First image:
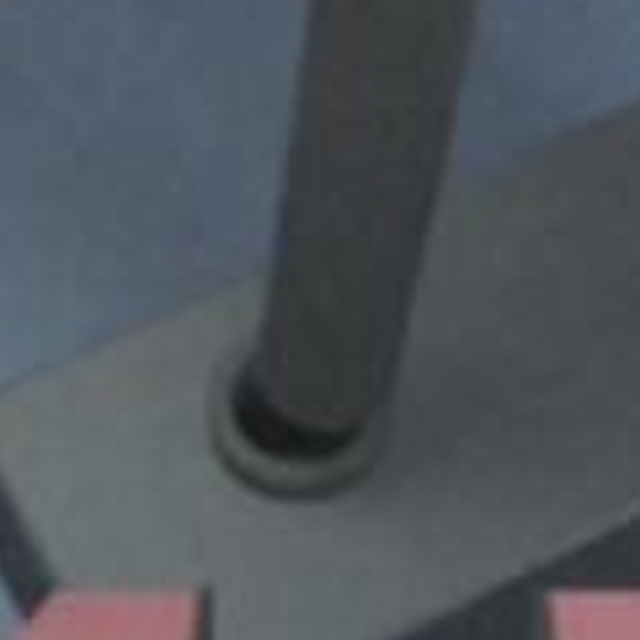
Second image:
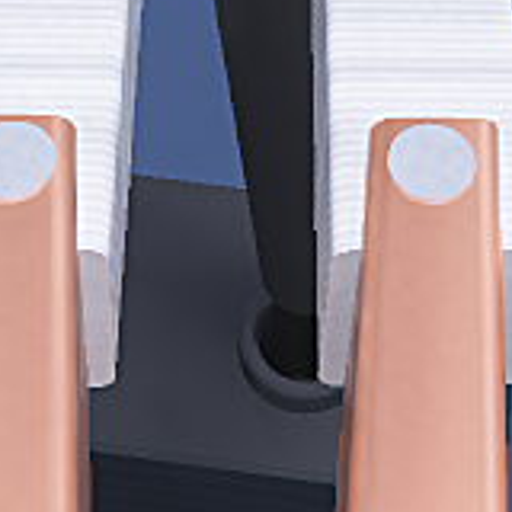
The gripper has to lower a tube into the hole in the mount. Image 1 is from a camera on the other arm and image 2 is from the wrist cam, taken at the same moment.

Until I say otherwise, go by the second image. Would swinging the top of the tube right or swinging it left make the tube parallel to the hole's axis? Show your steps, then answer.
Tip at (309, 268)
30 mm back along its center line: (290, 117)
If it were straight, that would be at (324, 108)
The difference has a component of 33.8 px left
At about 10.34 px/mm, that's 33.8 / 10.34 = 3.3 mm
Its top leans asin(3.3 / 30) = 6° that way, so its tip points right
Final answer: Right

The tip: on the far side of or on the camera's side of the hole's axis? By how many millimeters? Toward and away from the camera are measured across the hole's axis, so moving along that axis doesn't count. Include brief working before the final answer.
The second image: tip at (309, 268), hole at (306, 333)
The first image: tip at (325, 371), hole at (300, 398)
Let g be the gap along the axis, d the offset away from the second image's camera, and s the offset to the right in the second image
s ≈ -0.3 mm
In the second image it looks 6.6 mm out along the axis: 0.47 g + 0.88 d = 6.6
In the first image it looks 2.1 mm out along the axis: 0.46 g - 0.74 d - 0.49 s = 2.1
Solving: g = 8.8 mm, d = 2.8 mm
Final answer: Far side, 2.8 mm

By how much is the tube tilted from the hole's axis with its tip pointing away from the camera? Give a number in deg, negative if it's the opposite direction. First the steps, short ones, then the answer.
If it were straight, the tube would be seen about 30° from end-on
It's seen about 28° from end-on
Its top leans 30 - 28 = 2° towards the camera, so its tip points away from the camera
Final answer: 2
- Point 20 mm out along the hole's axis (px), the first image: (306, 270)
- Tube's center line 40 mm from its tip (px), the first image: (390, 23)
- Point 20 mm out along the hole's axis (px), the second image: (315, 237)
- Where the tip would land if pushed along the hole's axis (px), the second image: (306, 309)
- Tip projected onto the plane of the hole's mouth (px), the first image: (321, 424)
